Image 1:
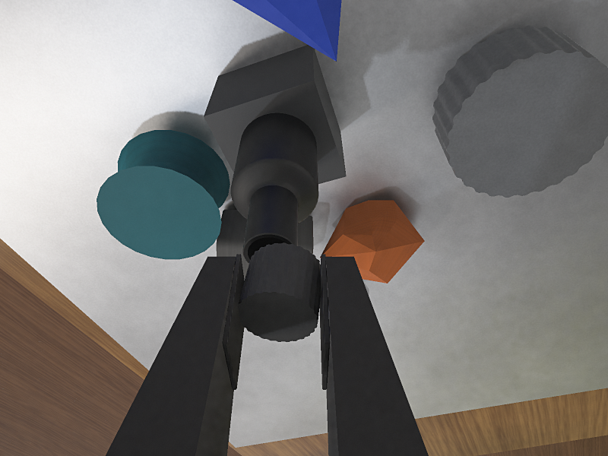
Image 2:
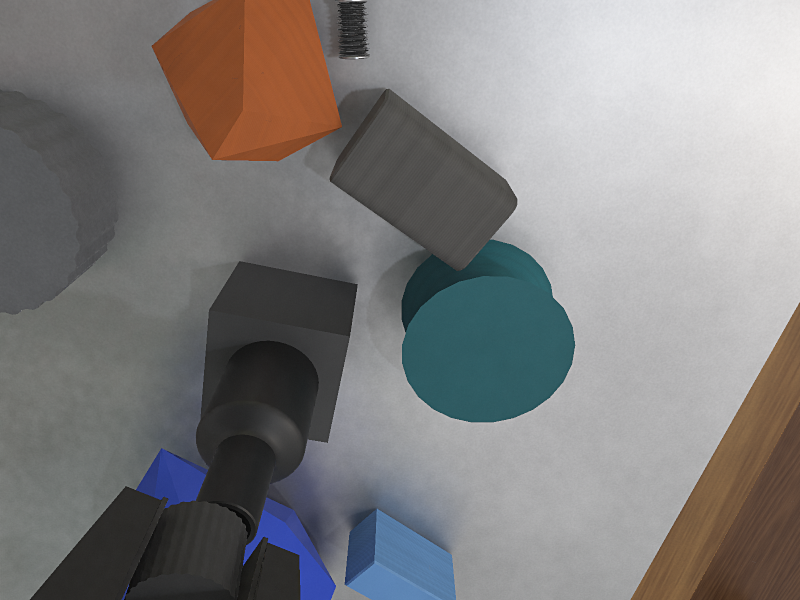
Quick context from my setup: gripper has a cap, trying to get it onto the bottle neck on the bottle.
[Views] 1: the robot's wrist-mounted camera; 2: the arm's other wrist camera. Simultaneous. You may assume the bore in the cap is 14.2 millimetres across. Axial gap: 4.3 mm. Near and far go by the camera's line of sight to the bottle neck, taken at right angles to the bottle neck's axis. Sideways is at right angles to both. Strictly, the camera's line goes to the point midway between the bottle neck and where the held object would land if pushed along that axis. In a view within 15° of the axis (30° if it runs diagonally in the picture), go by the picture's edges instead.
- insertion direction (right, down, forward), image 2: [0.00, -0.46, 0.89]
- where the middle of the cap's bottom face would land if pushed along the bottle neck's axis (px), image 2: (205, 515)
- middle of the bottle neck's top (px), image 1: (269, 253)
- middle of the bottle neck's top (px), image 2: (222, 527)
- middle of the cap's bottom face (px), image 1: (286, 269)
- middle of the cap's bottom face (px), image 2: (198, 534)
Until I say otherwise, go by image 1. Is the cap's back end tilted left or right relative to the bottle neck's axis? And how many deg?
left, 6.1 deg
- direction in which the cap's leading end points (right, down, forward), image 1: [0.11, -0.67, 0.74]
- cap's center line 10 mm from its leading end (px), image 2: (186, 583)
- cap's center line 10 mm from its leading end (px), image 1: (279, 302)
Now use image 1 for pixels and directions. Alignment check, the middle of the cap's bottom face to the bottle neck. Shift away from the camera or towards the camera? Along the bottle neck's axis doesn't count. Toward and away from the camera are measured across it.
towards
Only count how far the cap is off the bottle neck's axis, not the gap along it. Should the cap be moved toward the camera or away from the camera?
toward the camera
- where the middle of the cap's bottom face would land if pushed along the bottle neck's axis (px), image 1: (286, 256)
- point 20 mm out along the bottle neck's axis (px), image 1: (264, 320)
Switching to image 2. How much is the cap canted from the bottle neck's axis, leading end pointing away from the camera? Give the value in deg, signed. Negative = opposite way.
-0.5
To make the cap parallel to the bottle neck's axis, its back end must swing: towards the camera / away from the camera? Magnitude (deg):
towards, 0.5 deg
